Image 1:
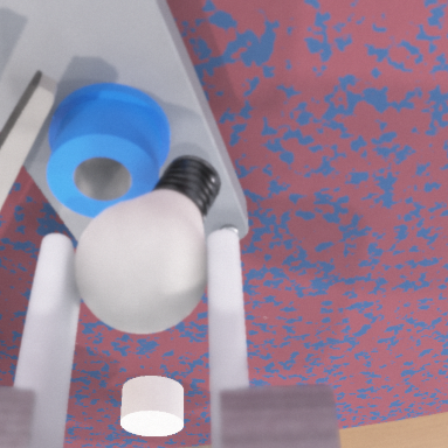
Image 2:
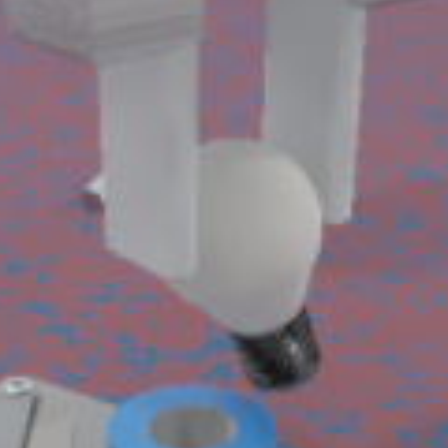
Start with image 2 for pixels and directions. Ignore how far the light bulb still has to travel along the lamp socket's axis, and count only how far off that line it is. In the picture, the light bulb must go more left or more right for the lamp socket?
More left

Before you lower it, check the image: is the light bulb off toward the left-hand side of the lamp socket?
No

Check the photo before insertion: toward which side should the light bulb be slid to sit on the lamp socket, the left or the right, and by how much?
The left, 13.3 mm

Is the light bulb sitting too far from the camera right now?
Yes

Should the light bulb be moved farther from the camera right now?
No

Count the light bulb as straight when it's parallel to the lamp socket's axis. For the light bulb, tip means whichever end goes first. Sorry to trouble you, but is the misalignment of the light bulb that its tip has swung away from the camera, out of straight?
Yes

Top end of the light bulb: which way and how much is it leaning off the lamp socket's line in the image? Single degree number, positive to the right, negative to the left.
-17°
